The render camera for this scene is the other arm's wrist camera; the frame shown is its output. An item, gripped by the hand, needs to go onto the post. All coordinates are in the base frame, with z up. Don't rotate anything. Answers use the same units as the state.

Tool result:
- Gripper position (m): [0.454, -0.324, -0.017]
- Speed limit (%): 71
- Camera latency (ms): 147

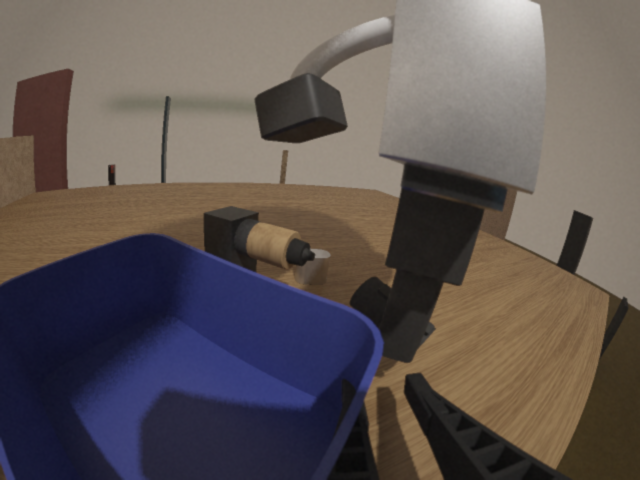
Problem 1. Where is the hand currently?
[0.454, -0.324, -0.017]
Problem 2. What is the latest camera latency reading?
147 ms
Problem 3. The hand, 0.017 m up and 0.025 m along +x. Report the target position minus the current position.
[0.025, 0.000, 0.017]
